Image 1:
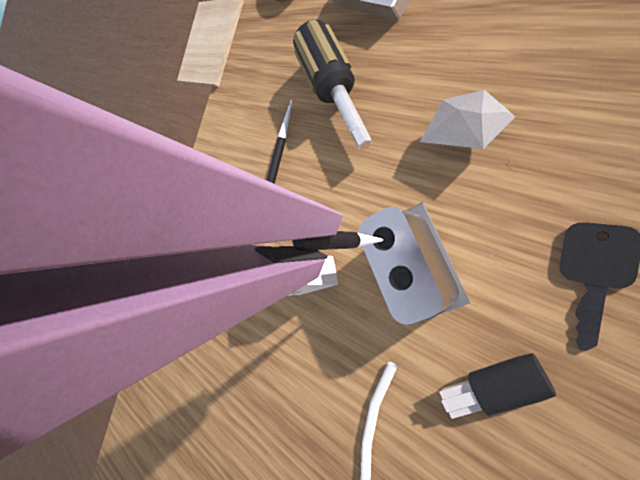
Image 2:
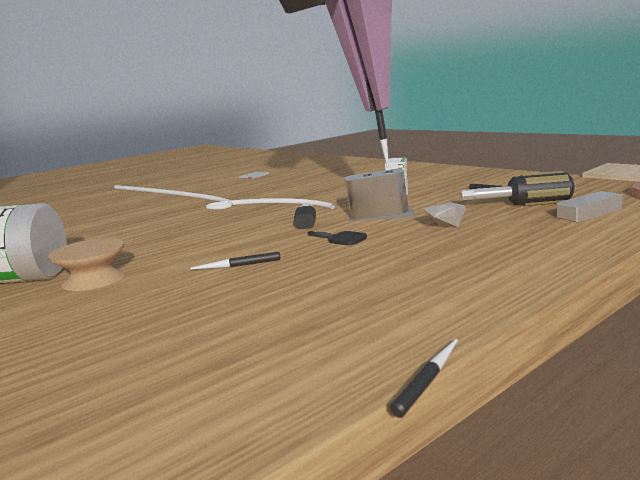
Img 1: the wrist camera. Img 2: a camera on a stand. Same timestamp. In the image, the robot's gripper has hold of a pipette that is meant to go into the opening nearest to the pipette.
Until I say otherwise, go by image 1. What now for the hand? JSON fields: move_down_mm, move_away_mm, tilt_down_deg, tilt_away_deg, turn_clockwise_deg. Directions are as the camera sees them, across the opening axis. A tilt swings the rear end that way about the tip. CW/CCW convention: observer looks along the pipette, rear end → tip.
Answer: {"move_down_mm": -0.7, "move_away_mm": -0.3, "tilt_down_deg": -2, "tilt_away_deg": 0, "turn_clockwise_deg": 0}
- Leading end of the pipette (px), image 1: (381, 240)
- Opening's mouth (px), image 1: (383, 238)
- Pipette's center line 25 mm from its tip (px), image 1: (355, 240)
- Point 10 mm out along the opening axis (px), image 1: (374, 237)
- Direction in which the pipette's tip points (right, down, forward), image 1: [0.53, 0.00, 0.85]
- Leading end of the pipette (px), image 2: (388, 170)
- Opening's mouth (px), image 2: (389, 171)
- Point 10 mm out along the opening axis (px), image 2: (387, 160)
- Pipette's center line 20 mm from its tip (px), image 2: (384, 146)
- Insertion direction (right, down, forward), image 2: [0.16, 0.95, 0.28]
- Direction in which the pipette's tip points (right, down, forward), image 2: [0.19, 0.95, 0.26]
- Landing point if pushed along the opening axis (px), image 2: (388, 171)
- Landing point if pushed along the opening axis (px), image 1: (382, 240)
